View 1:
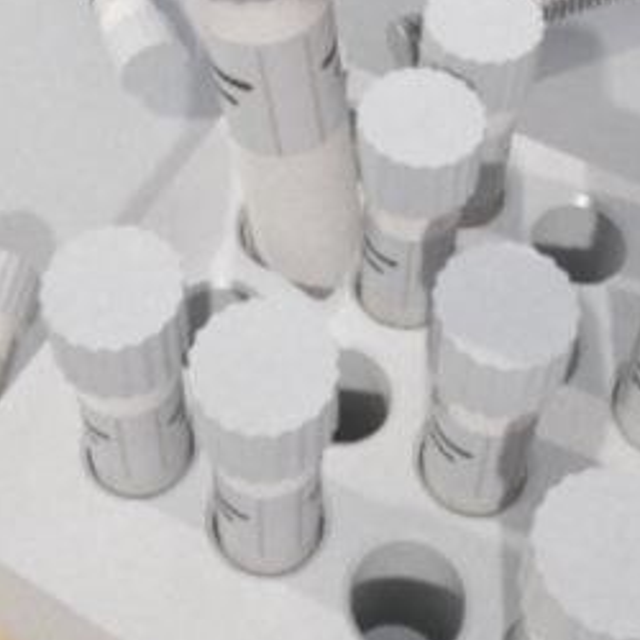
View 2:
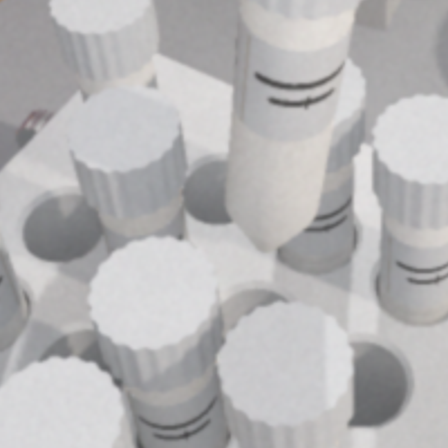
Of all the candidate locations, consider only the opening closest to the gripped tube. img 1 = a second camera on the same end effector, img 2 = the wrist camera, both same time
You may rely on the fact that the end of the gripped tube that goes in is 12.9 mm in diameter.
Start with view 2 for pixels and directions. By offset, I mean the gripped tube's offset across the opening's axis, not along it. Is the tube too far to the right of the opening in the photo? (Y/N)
Y
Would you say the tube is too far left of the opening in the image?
No
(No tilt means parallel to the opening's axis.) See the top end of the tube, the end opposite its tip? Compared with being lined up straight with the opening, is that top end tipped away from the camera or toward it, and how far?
Toward the camera, 3 degrees.
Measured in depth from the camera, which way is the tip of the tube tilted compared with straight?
Away from the camera
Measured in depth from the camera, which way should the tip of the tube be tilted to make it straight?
Toward the camera
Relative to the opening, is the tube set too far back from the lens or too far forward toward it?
Too far forward toward the lens, 1.2 mm.
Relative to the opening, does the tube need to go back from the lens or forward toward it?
Back from the lens, 1.2 mm.
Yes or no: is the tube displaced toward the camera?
Yes
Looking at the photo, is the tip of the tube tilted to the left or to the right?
To the left.
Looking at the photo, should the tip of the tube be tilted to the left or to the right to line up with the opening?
To the right.
